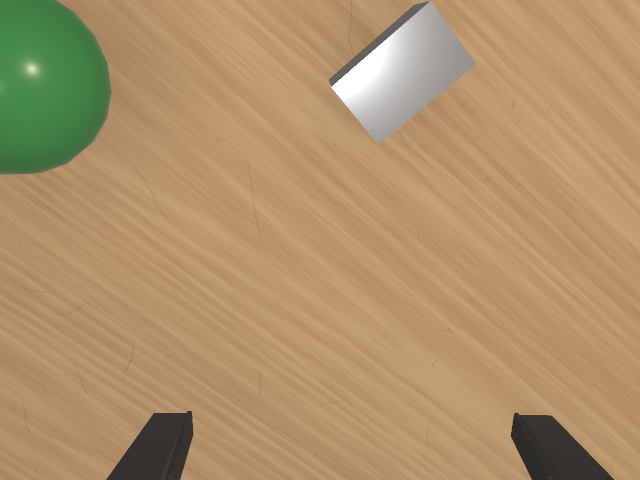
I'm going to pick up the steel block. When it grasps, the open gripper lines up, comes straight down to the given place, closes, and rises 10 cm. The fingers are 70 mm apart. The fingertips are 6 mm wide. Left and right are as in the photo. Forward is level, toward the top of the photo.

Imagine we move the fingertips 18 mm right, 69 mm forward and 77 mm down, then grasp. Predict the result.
It's held firmly, and lifts cleanly.
